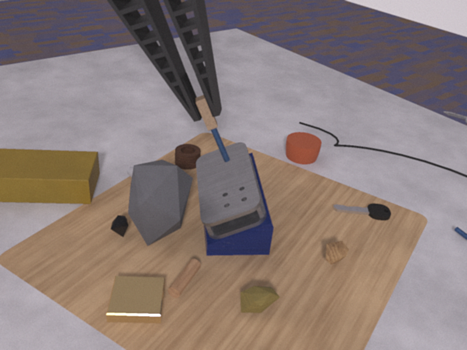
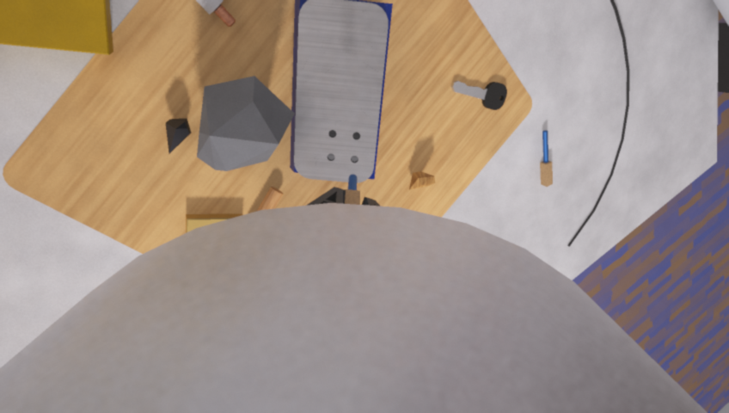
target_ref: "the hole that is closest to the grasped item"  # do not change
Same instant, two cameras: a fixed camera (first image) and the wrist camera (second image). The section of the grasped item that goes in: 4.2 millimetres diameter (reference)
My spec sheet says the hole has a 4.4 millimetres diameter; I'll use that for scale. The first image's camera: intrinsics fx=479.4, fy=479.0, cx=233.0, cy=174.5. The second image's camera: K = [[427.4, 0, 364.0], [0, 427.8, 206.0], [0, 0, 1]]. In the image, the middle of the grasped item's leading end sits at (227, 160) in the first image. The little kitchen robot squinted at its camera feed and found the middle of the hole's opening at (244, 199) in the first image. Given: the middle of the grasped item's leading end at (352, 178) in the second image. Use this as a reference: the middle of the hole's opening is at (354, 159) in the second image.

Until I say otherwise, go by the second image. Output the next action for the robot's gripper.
It's lined up and straight, so push it straight in.
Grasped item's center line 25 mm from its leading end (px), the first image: (214, 130)
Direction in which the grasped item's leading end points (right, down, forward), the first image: [0.33, 0.77, 0.55]
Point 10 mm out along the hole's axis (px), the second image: (354, 163)
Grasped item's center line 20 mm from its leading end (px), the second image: (352, 191)
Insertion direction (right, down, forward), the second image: [0.00, -0.36, 0.93]
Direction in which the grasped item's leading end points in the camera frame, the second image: [-0.01, -0.36, 0.93]
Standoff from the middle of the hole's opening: 0.0367 m
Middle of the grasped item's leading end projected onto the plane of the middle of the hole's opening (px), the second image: (354, 159)
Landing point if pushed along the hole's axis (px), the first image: (244, 199)
